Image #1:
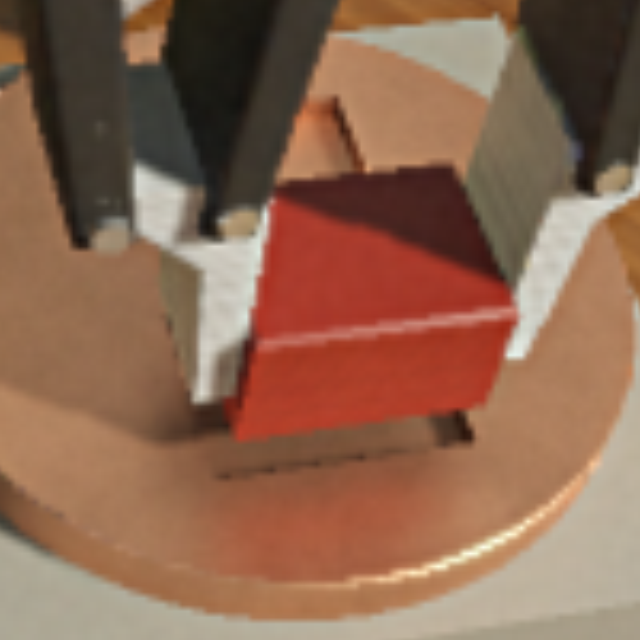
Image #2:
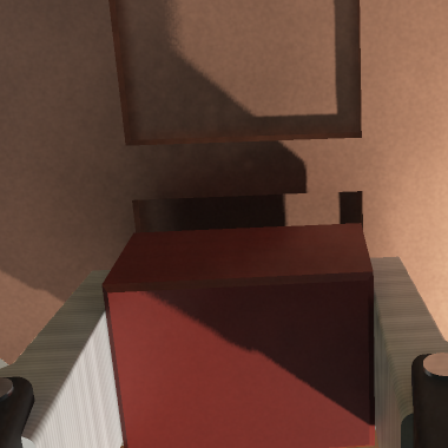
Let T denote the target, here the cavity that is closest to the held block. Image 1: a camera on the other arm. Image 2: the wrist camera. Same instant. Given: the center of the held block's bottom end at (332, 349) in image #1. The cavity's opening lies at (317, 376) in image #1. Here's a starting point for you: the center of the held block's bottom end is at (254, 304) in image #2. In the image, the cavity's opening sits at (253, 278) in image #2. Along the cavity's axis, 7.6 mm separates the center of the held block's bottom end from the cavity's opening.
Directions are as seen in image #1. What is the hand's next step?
It's lined up and straight, so slide it straight in.
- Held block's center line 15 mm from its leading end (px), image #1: (351, 277)
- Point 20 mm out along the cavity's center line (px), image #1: (342, 283)
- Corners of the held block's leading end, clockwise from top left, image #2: (140, 235), (355, 226), (357, 367), (157, 379)
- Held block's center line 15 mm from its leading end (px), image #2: (248, 351)
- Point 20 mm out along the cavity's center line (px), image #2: (246, 334)
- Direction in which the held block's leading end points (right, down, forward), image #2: [-0.08, -0.30, 0.95]
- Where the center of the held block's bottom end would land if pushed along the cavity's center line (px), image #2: (256, 285)
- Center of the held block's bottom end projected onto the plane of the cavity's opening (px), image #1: (323, 383)
